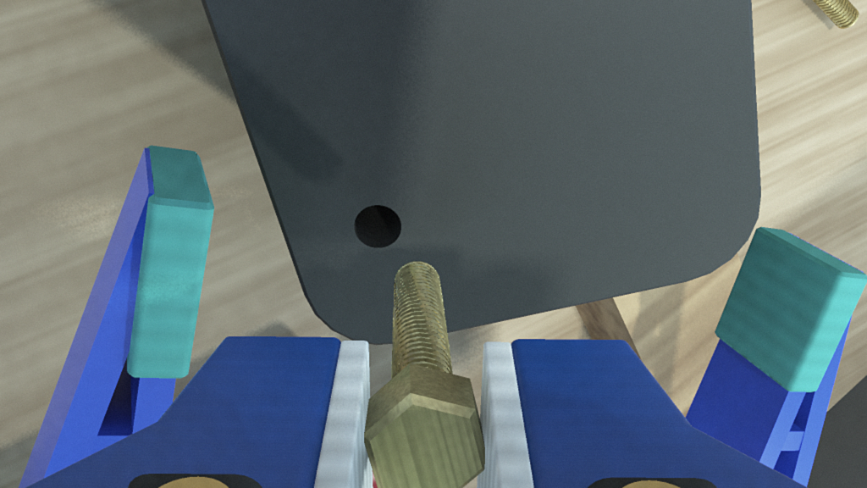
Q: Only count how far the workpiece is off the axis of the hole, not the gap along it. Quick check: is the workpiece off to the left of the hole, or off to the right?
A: It's off to the right.
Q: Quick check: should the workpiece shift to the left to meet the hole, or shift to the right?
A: It should shift to the left.
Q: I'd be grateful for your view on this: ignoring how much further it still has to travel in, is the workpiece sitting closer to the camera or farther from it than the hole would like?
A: farther
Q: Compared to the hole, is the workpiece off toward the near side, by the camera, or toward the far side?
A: Toward the far side, 3 mm.
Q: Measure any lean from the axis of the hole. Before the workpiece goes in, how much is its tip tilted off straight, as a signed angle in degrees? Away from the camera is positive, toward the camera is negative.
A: +8°
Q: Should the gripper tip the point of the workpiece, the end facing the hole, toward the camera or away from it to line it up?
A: Toward the camera
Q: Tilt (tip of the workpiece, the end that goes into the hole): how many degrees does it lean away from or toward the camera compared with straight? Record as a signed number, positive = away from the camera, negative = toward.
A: 8°
